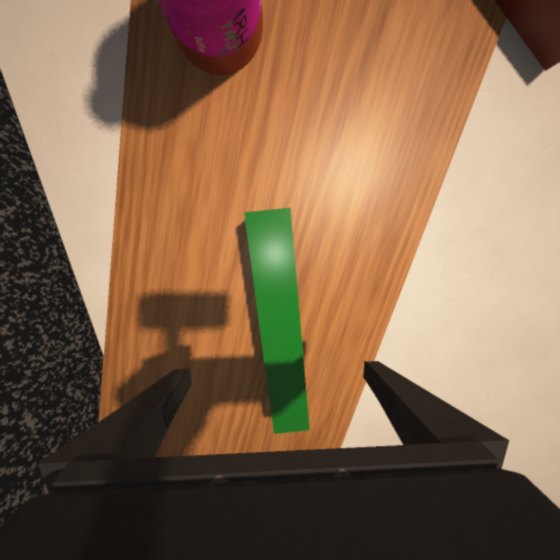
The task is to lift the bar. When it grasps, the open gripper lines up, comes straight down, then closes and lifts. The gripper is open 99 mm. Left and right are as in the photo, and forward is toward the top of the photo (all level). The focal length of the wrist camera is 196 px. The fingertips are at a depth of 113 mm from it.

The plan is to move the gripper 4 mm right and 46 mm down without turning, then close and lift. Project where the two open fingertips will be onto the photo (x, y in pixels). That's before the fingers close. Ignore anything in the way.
(220, 336) and (342, 331)

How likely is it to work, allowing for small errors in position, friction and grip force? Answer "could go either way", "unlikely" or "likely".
could go either way
